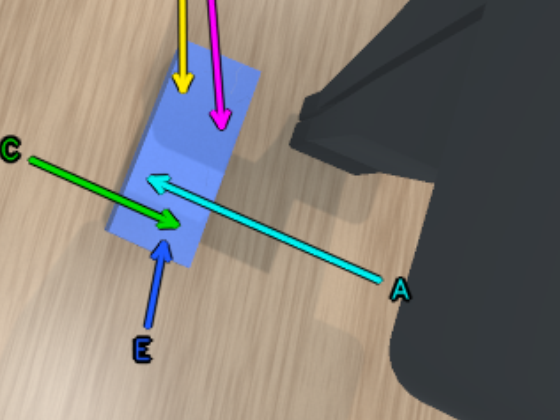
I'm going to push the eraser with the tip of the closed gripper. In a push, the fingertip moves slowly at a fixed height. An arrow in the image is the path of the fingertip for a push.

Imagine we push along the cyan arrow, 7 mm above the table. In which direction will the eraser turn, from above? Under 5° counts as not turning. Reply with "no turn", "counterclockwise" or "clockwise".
clockwise
